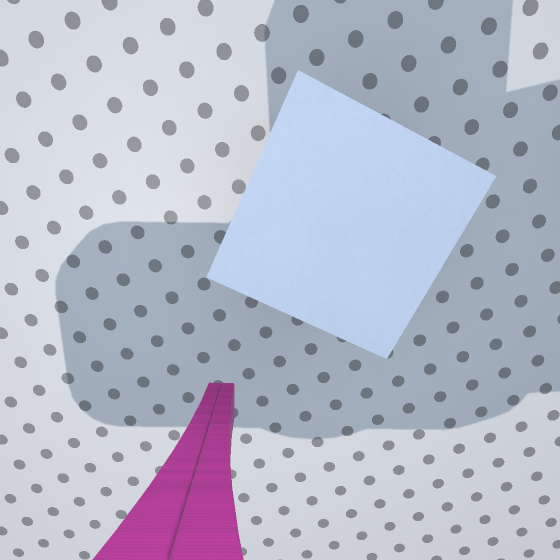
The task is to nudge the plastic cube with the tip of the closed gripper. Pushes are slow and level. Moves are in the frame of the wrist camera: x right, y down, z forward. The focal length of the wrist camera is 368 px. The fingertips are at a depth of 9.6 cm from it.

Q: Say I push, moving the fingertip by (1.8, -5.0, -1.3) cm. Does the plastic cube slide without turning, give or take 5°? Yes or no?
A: No

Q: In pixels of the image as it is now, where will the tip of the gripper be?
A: (293, 193)

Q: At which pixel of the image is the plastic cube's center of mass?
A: (331, 219)

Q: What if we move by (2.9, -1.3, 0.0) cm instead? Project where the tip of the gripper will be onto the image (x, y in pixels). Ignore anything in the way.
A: (334, 348)

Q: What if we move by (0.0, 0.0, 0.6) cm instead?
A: (225, 390)

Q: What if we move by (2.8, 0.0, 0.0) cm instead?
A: (328, 397)
